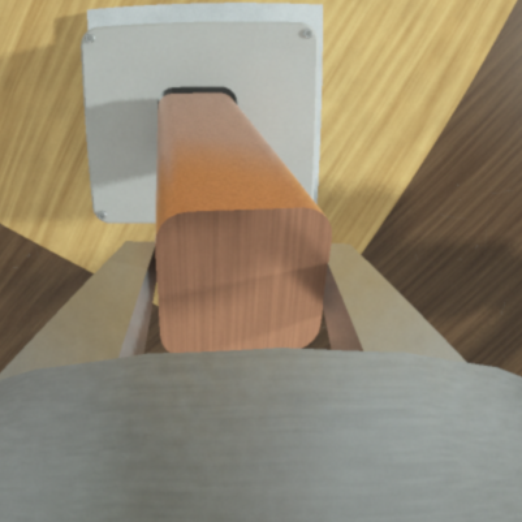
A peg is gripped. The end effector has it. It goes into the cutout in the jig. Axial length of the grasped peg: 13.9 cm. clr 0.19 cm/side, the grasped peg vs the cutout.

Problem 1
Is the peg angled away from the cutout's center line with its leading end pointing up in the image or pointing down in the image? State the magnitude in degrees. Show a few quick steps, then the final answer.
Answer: Leading end at (196, 130)
50 mm back along its center line: (205, 161)
If it were straight, that would be at (188, 154)
The difference has a component of 7.5 px down in the image
At about 2.64 px/mm, that's 7.5 / 2.64 = 2.8 mm
Its back end leans asin(2.8 / 50) = 3° that way, so its leading end points up in the image
Final answer: up, 3°
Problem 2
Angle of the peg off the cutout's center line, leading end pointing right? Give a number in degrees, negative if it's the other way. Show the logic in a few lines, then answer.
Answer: Leading end at (196, 130)
50 mm back along its center line: (205, 161)
If it were straight, that would be at (188, 154)
The difference has a component of 17.7 px right
At about 2.72 px/mm, that's 17.7 / 2.72 = 6.5 mm
Its back end leans asin(6.5 / 50) = 7° that way, so its leading end points left
Final answer: -7
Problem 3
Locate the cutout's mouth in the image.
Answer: (197, 126)
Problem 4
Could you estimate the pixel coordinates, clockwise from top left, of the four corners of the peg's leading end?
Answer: (157, 94), (234, 92), (233, 165), (159, 167)
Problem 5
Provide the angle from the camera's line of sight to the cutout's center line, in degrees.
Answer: 10°
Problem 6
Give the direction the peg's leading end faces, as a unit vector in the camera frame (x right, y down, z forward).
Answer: [-0.10, -0.41, 0.91]
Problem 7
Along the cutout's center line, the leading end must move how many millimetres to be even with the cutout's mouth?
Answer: Hard to tell when looking along the axis: probably 0 to 17 mm. A look from the side would help.
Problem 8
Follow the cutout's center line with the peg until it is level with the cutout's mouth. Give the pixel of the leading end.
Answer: (197, 126)
